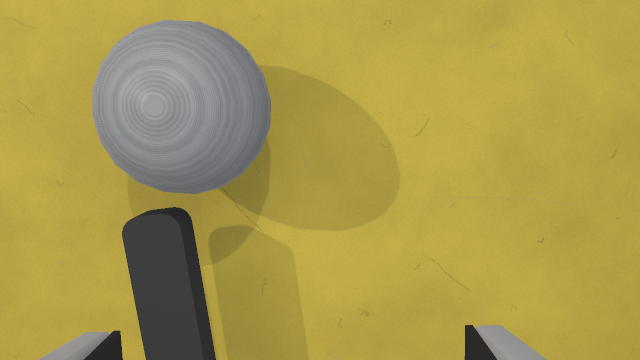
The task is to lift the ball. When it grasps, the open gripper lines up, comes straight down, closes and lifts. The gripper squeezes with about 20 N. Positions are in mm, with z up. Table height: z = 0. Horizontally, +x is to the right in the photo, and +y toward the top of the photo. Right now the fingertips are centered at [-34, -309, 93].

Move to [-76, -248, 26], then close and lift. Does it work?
Yes.
